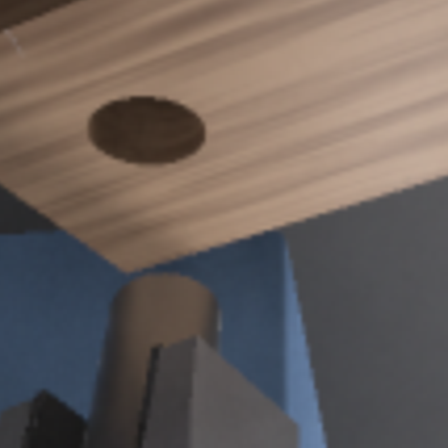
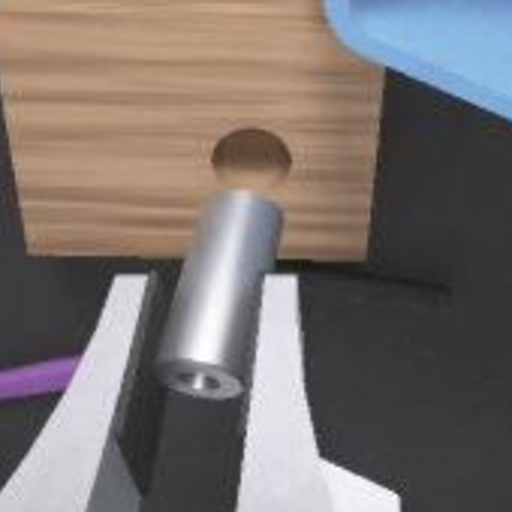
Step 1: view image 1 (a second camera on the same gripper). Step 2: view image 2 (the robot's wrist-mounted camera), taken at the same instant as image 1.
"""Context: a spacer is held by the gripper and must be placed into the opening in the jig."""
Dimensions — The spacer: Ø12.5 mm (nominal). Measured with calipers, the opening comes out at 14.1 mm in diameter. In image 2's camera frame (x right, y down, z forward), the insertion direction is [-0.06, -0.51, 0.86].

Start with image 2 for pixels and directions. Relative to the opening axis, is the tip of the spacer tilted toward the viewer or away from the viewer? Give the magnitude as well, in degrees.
toward, 20 degrees

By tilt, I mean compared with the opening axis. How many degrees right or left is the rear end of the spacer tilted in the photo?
8° left.

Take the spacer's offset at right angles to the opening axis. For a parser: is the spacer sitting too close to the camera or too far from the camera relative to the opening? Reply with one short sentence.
It is too close to the camera.

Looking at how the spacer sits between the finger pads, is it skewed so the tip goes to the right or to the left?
right
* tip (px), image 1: (165, 316)
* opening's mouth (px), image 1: (146, 132)
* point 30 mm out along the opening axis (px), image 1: (130, 366)
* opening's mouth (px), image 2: (251, 161)
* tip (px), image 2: (243, 212)
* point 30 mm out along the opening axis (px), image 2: (239, 281)
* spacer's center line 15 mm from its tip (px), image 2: (218, 304)
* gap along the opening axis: 21.7 mm
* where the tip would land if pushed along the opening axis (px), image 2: (252, 133)
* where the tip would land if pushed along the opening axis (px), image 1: (174, 156)
